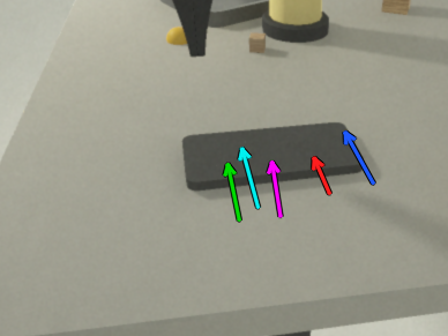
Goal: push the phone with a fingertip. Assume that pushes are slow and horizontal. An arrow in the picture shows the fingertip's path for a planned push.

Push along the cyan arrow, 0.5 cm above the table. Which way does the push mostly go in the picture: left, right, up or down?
up

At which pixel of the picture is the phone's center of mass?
(271, 153)

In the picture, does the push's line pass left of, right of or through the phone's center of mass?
Left of it

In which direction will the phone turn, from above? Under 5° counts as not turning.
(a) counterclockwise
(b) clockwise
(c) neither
b
